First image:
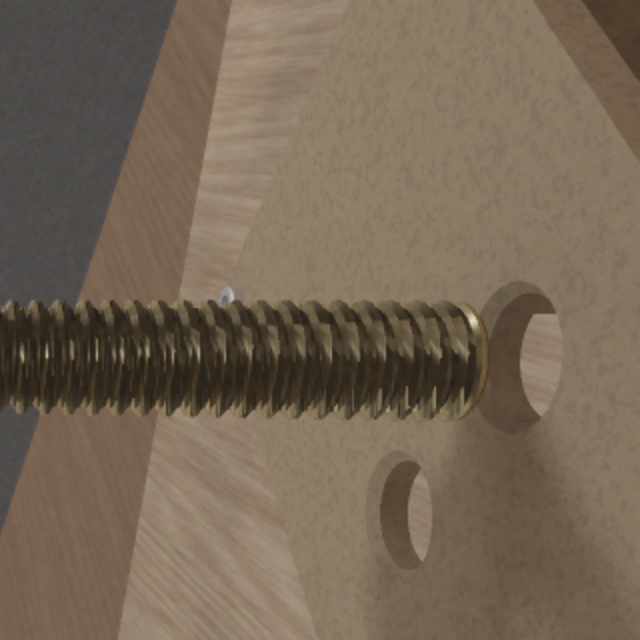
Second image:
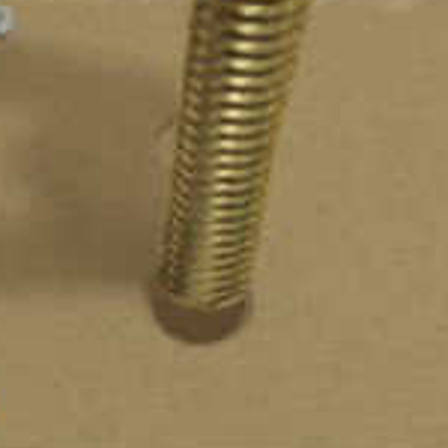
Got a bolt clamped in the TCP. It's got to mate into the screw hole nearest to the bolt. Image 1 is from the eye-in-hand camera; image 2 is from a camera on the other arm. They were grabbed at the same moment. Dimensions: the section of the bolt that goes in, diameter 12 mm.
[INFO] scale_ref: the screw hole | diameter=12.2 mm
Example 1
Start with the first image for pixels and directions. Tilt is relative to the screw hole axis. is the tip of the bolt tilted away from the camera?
no
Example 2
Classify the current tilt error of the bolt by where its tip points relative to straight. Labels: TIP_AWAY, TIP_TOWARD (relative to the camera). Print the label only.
TIP_TOWARD
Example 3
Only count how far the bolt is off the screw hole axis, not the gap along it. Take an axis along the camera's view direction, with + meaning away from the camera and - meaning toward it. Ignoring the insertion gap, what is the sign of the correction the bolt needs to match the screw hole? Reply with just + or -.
-
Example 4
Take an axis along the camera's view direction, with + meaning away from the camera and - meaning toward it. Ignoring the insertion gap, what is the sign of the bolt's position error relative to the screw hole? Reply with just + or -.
+
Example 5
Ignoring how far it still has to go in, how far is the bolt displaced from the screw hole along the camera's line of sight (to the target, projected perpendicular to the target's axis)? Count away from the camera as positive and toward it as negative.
+1 mm
